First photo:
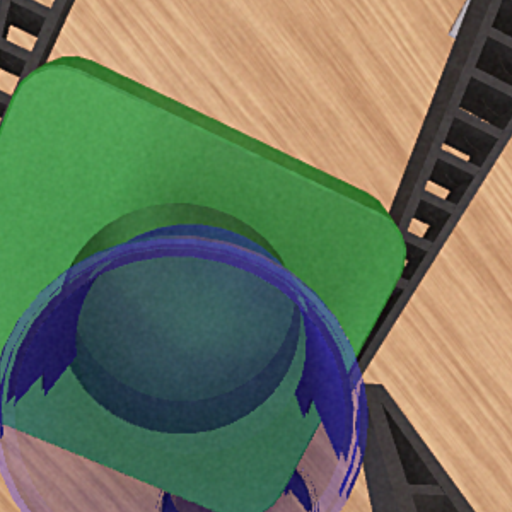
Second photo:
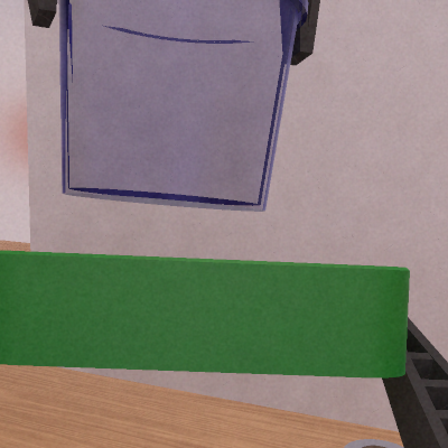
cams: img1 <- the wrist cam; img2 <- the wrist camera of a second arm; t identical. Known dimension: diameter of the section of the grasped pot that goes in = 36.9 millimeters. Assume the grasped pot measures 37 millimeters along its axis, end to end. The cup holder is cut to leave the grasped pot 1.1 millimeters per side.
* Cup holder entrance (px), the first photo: (179, 323)
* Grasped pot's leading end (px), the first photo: (191, 344)
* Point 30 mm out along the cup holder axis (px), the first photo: (171, 393)
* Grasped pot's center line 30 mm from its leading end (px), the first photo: (181, 408)
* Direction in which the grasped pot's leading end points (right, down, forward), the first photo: [0.00, -0.31, 0.95]
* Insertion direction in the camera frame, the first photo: [-0.01, -0.38, 0.93]
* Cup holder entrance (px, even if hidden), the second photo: (174, 259)
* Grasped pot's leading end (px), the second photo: (165, 202)
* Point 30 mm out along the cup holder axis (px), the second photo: (180, 95)
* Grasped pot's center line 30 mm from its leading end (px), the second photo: (178, 35)
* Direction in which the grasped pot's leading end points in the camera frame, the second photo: [-0.08, 0.99, 0.07]
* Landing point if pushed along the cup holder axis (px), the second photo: (162, 258)
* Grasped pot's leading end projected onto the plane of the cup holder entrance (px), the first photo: (193, 323)

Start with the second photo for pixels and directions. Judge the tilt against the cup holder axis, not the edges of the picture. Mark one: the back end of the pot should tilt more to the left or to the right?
left

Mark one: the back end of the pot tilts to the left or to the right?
right

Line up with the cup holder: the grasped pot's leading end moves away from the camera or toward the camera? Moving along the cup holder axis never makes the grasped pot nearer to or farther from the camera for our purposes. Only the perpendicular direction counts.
Away

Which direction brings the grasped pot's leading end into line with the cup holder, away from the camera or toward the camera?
Away

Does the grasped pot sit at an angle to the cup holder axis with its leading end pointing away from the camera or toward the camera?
Away

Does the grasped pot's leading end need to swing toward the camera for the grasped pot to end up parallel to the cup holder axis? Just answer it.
Yes

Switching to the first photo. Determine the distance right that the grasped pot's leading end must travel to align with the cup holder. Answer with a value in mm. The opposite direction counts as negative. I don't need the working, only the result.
-2.2
